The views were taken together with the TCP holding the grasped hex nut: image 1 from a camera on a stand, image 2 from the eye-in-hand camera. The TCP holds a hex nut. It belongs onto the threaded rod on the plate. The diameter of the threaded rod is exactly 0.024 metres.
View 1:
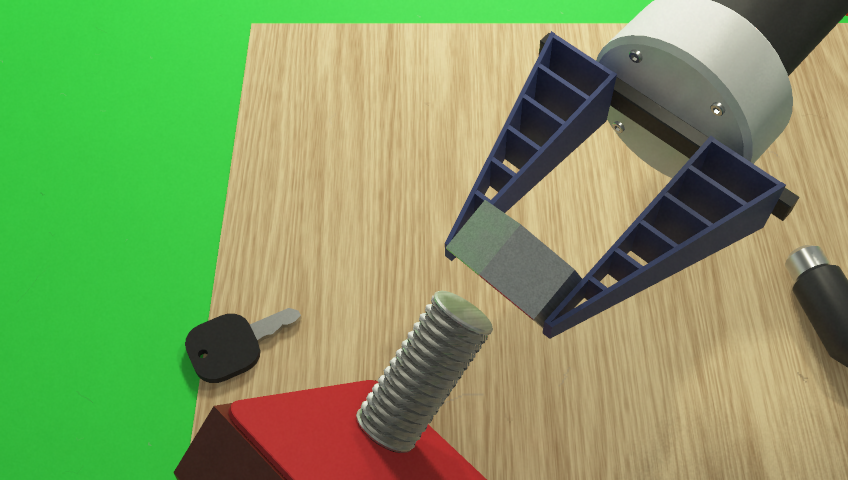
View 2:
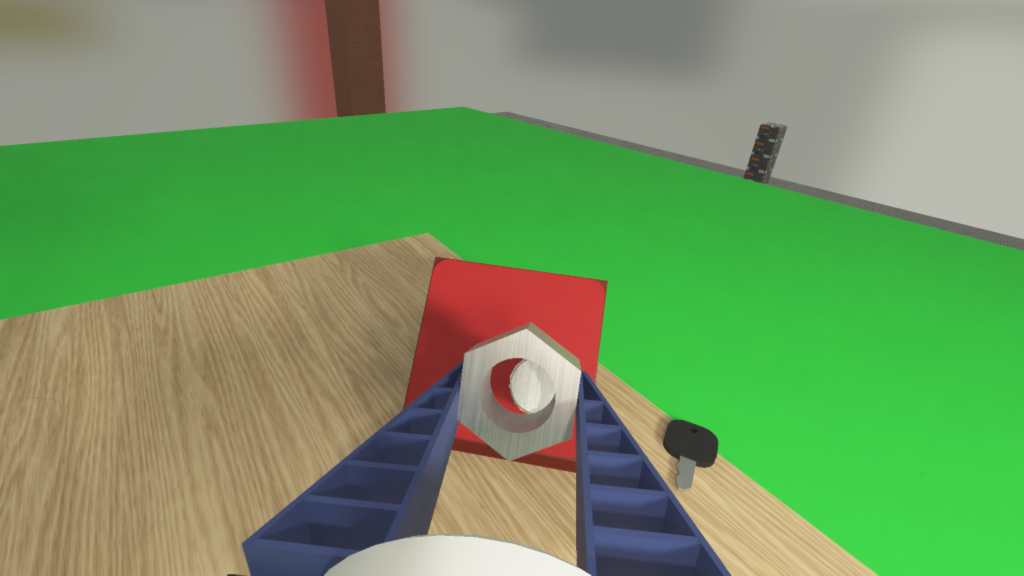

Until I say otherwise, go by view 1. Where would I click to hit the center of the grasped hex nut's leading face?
(497, 290)

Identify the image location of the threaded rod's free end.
(464, 310)

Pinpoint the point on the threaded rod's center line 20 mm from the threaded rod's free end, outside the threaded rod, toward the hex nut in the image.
(497, 261)

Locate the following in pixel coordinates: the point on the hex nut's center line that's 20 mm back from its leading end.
(535, 243)

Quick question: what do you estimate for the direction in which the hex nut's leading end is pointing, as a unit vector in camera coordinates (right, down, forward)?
[-0.64, 0.77, 0.00]

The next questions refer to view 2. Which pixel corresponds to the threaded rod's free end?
(538, 385)

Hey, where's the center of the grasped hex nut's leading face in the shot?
(523, 381)

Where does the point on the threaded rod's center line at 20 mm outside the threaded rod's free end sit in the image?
(537, 382)

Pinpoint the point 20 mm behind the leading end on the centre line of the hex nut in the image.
(517, 395)

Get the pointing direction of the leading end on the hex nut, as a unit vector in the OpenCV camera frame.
[0.11, -0.04, 0.99]

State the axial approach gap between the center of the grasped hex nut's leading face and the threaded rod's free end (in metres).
0.012 m

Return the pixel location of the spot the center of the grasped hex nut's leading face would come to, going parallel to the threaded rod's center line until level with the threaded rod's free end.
(524, 382)

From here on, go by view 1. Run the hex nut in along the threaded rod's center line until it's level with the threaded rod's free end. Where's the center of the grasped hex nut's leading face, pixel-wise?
(476, 320)

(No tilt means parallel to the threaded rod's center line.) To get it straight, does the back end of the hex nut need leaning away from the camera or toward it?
Toward the camera

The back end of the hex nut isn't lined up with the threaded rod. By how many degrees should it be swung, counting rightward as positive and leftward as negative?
-6°

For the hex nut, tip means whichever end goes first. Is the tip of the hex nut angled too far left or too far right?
Too far left

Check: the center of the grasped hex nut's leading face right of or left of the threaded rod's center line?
Right

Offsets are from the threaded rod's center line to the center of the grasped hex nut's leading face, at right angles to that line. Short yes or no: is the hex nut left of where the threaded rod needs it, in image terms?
No

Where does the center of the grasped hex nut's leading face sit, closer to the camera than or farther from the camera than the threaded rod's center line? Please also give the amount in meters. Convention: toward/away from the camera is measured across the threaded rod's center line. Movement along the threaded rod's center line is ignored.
Closer, 0.002 m

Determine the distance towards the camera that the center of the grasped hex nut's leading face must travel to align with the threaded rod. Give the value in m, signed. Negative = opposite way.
-0.002
